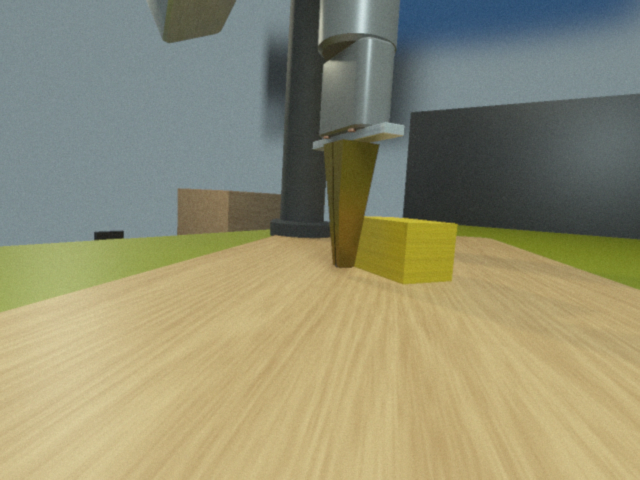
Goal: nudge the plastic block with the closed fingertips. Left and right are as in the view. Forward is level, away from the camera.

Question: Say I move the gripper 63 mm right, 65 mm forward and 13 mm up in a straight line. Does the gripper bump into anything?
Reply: Yes
